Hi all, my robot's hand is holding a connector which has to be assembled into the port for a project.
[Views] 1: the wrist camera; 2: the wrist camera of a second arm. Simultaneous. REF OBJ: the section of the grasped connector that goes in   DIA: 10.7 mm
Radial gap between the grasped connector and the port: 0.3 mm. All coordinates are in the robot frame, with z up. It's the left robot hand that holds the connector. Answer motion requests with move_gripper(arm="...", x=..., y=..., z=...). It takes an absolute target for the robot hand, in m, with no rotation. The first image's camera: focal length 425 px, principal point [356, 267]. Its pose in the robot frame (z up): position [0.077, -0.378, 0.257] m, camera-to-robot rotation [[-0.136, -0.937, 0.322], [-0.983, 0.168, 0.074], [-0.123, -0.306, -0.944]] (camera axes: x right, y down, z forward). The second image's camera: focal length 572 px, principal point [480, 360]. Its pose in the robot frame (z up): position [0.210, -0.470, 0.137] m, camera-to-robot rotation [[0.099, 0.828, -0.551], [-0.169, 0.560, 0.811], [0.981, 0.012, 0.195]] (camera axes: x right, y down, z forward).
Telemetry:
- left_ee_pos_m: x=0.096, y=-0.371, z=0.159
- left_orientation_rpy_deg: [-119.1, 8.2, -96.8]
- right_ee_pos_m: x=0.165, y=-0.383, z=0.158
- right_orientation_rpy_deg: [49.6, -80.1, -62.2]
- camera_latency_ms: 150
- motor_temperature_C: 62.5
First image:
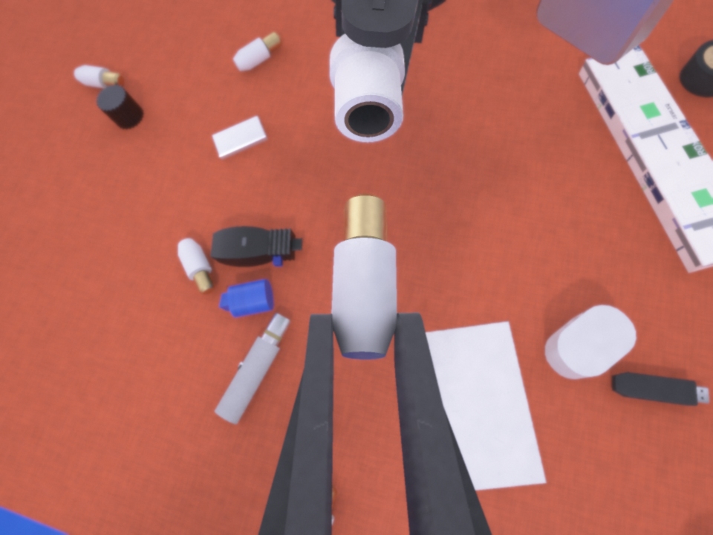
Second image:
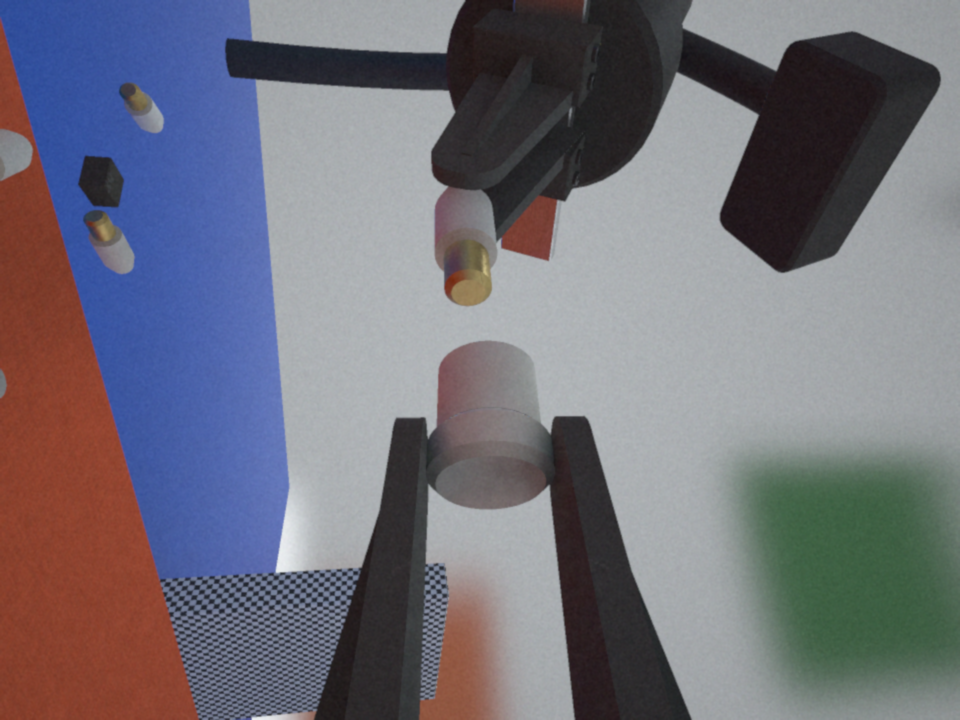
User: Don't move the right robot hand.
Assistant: move_gripper(arm="right", x=0.165, y=-0.383, z=0.158)

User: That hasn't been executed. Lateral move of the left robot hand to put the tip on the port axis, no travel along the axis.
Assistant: move_gripper(arm="left", x=0.096, y=-0.373, z=0.162)

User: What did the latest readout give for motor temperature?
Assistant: 62.5 C
